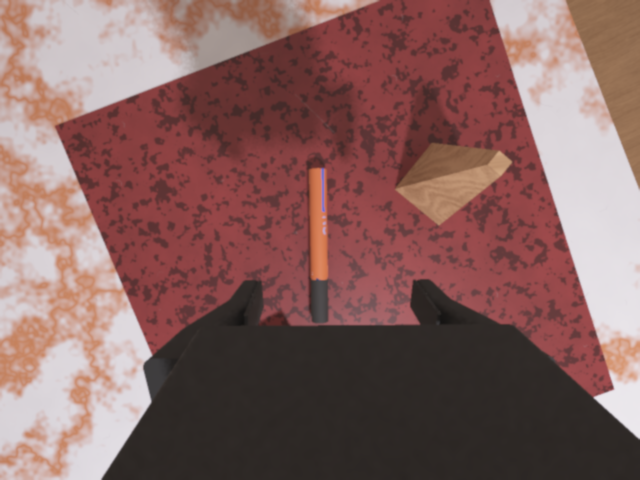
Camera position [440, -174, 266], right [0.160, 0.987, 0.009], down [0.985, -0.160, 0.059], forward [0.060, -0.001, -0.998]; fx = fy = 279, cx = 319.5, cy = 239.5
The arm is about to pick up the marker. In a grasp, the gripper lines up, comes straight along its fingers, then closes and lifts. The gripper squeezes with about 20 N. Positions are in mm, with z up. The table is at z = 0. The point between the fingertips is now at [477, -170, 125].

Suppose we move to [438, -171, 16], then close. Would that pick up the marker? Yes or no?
No

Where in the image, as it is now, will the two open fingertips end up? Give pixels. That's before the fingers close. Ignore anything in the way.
[277, 220] and [363, 220]

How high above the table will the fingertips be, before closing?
16 mm

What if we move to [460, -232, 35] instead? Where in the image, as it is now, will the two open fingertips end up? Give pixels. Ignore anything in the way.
[206, 259] and [298, 258]

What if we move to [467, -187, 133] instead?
[222, 283] and [380, 283]

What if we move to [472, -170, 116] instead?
[264, 281] and [404, 281]

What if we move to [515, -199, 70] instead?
[246, 333] and [352, 332]
